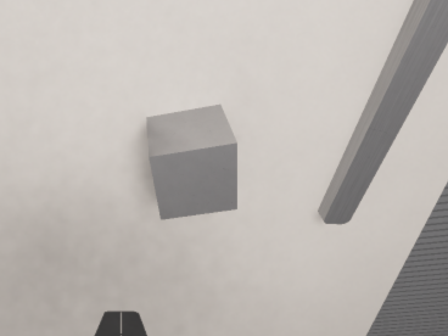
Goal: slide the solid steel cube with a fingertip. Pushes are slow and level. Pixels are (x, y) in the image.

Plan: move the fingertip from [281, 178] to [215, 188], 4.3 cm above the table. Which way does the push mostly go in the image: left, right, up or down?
left

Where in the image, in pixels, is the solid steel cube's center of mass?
[190, 162]

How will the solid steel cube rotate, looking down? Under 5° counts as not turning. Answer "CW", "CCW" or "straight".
CW
